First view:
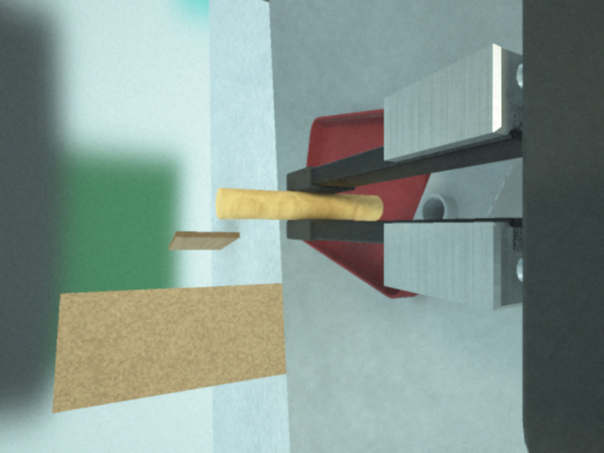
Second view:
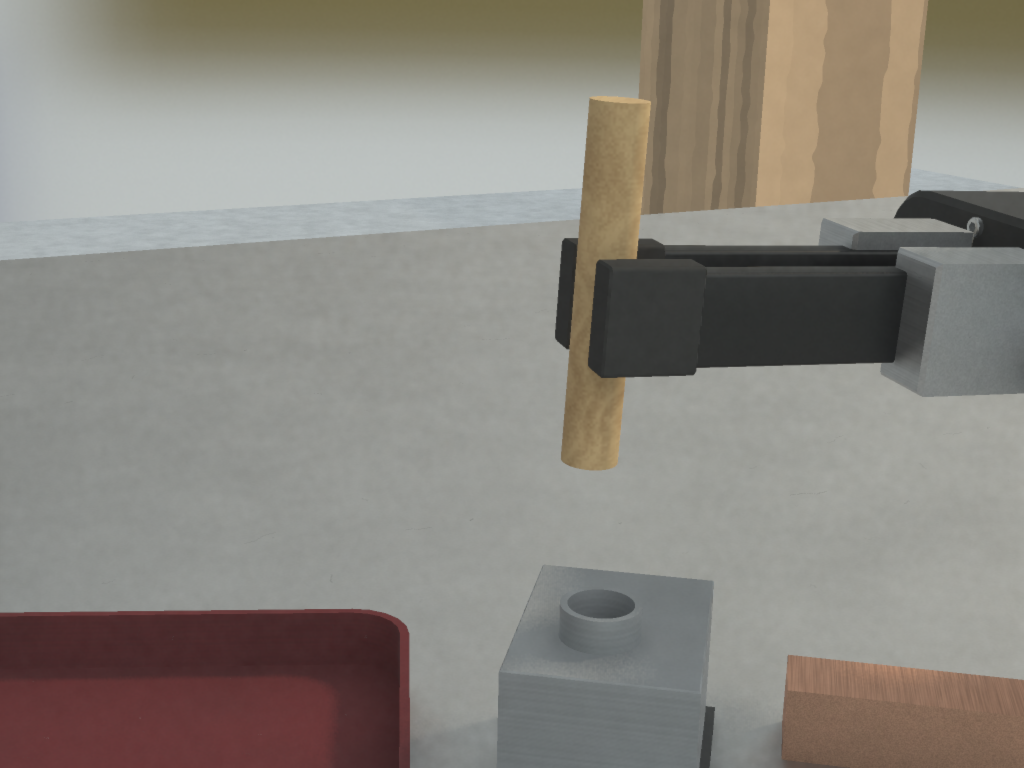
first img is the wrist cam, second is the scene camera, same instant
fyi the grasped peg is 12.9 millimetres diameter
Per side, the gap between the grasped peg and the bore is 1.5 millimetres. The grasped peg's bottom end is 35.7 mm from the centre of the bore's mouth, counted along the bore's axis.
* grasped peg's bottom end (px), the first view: (374, 208)
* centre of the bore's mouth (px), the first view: (432, 211)
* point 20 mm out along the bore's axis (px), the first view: (404, 209)
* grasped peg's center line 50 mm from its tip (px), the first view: (286, 205)
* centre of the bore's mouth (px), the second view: (601, 603)
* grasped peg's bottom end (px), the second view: (589, 460)
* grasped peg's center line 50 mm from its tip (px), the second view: (607, 242)
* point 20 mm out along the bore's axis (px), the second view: (604, 523)
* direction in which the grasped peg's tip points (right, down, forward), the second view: [-0.06, 0.95, 0.29]
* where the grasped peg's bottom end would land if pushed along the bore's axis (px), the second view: (583, 605)
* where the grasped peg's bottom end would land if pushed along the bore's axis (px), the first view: (427, 211)
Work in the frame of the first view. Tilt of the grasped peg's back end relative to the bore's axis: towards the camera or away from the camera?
towards
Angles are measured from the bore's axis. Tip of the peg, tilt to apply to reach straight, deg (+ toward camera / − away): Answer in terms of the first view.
2°
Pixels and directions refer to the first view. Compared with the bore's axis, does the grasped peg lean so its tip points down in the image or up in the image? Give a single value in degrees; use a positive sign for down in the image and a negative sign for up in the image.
-1
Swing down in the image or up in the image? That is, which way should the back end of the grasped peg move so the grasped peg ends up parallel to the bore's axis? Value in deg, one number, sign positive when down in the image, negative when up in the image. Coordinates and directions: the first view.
-1
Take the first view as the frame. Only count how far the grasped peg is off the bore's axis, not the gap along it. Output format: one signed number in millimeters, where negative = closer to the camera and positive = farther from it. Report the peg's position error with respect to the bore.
4
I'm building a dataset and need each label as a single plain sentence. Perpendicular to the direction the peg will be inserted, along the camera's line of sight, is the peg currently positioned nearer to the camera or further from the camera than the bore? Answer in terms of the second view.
It is positioned nearer to the camera.
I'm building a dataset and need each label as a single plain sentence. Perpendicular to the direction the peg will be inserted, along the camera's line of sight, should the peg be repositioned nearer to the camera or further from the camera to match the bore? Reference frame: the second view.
It should be repositioned further from the camera.
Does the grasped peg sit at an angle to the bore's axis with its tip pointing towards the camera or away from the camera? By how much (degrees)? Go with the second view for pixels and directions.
away, 1°
